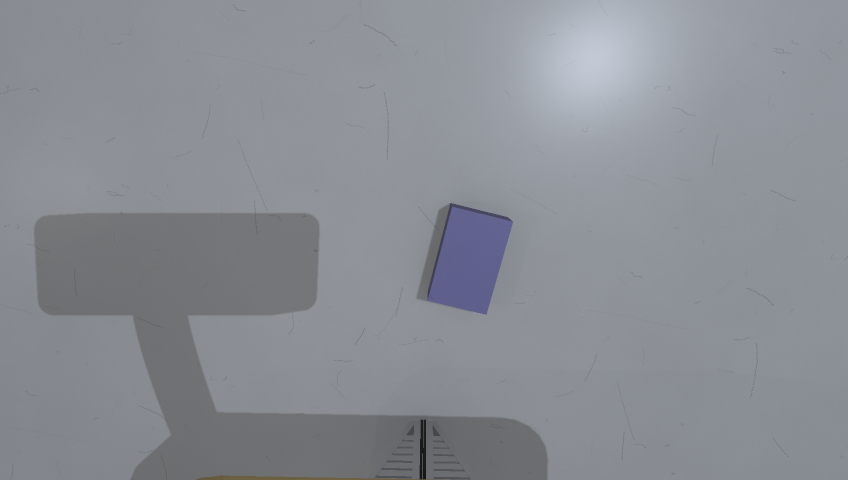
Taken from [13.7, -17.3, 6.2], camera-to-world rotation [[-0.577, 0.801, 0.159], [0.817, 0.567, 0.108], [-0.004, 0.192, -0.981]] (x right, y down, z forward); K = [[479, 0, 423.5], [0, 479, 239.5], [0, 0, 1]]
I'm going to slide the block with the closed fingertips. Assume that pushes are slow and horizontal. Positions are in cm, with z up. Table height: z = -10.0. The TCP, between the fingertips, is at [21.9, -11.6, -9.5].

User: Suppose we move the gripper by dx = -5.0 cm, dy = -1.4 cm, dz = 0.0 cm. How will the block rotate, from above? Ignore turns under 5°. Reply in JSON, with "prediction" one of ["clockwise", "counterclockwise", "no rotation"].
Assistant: {"prediction": "counterclockwise"}

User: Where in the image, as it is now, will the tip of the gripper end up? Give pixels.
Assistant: [473, 298]

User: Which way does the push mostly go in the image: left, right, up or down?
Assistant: up

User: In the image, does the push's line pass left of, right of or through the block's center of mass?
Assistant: Right of it

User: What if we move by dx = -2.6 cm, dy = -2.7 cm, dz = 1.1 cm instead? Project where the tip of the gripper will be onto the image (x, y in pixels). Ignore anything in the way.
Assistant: [403, 343]
